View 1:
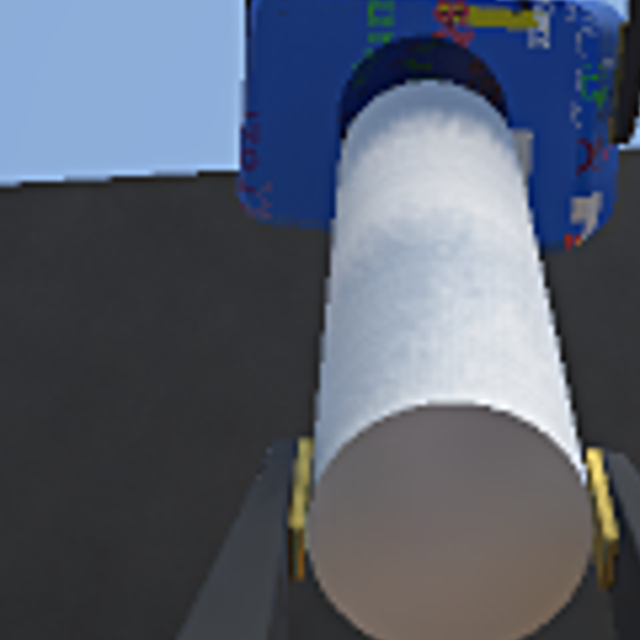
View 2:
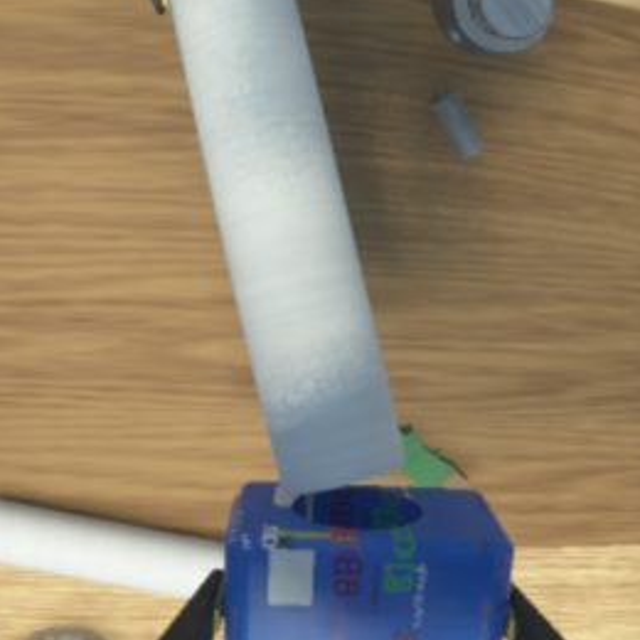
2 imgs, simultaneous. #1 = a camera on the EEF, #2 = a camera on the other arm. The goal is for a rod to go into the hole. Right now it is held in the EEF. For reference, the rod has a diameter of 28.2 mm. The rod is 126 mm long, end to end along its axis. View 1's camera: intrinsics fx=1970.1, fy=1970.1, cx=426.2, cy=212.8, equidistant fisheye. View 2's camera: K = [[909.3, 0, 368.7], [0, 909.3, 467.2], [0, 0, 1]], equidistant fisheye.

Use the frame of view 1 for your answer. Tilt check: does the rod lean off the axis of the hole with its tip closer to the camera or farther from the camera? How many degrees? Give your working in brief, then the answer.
Tip at [428, 167]
50 mm back along its center line: [435, 273]
If it were straight, that would be at [335, 199]
The difference has a component of 68.2 px closer to the camera
At about 7.13 px/mm, that's 68.2 / 7.13 = 9.6 mm
Its back end leans asin(9.6 / 50) = 11° that way, so its tip points farther from the camera
Final answer: farther, 11°

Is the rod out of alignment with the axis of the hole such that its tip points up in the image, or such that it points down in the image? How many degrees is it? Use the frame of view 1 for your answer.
up, 15°

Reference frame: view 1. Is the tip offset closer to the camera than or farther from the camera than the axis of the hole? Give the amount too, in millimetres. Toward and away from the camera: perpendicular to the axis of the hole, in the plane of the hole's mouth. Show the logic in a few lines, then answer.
View 1: tip at [428, 167], hole at [422, 124]
View 2: tip at [344, 477], hole at [357, 507]
Let g be the gap along the axis, d the offset away from view 1's camera, and s the offset downward in view 1
s ≈ 6.9 mm
In view 1 it looks 0.8 mm out along the axis: 0.26 g + 0.96 d - 0.04 s = 0.8
In view 2 it looks 6.4 mm out along the axis: 0.95 g + 0.13 d + 0.28 s = 6.4
Solving: g = 4.7 mm, d = -0.2 mm
Final answer: closer, 0.2 mm
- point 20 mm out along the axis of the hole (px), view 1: [388, 132]
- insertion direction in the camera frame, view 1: [0.25, -0.11, 0.96]
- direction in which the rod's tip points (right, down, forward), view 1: [-0.02, -0.31, 0.95]
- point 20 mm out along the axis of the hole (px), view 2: [362, 417]
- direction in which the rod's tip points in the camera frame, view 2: [0.23, 0.97, 0.11]
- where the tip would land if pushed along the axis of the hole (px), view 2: [343, 498]
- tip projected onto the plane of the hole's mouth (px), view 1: [436, 164]
